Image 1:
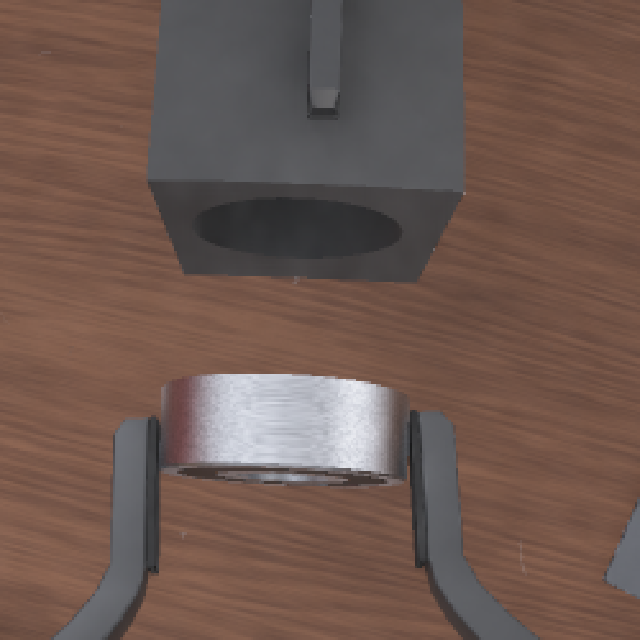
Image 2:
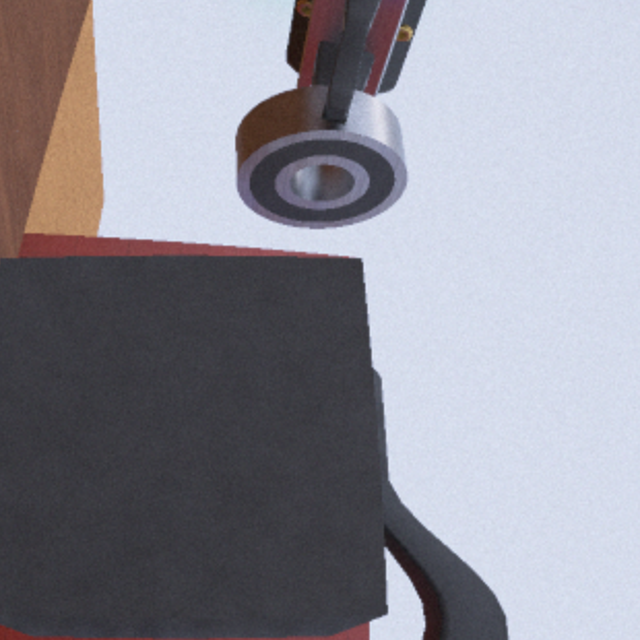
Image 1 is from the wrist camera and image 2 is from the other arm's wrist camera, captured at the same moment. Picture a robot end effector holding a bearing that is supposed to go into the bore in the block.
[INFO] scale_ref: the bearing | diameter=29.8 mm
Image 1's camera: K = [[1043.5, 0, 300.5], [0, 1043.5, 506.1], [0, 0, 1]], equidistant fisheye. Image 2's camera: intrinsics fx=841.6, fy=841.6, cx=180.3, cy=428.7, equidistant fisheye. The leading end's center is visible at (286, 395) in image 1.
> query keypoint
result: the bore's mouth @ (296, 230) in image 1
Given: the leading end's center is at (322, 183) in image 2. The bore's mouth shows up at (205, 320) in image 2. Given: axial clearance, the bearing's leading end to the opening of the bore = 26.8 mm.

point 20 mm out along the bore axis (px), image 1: (291, 366)
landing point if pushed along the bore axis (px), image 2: (334, 323)
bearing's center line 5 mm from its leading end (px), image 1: (284, 436)
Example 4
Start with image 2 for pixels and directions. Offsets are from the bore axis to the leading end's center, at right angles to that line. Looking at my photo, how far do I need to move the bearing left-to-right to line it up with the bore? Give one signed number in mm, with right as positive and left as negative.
-20.4 mm
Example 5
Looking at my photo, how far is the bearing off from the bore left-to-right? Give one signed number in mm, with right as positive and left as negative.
+20.4 mm
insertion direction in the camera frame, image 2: [0.00, 0.95, -0.30]
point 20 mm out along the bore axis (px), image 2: (203, 212)
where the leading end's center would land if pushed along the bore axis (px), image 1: (294, 184)
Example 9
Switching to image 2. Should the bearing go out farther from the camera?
No
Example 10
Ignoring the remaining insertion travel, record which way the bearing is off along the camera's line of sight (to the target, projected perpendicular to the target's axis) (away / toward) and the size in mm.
Away, 3.0 mm
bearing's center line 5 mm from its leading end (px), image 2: (320, 160)
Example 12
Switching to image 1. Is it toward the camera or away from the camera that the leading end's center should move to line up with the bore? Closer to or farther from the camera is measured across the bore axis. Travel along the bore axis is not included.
away
